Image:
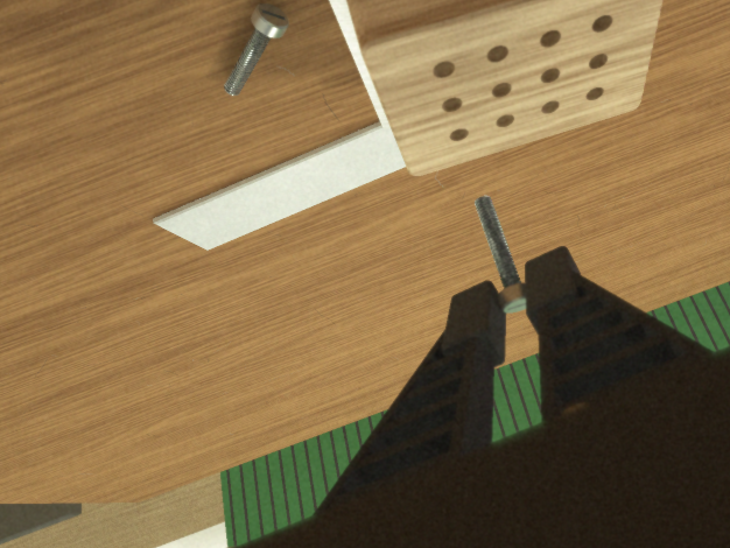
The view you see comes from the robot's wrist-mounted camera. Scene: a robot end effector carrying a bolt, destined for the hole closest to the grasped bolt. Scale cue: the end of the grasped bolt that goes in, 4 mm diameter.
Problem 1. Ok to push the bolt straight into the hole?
Yes. It's lined up and straight, so push it straight in.
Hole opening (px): (459, 134)
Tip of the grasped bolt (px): (482, 200)
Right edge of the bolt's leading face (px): (490, 197)
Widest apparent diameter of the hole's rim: 19 px
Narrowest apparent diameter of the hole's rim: 11 px
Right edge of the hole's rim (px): (468, 131)
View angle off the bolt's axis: 61 deg
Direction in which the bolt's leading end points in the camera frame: [-0.32, -0.84, 0.44]
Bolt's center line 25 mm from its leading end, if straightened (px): (518, 301)
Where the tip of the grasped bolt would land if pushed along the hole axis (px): (459, 135)
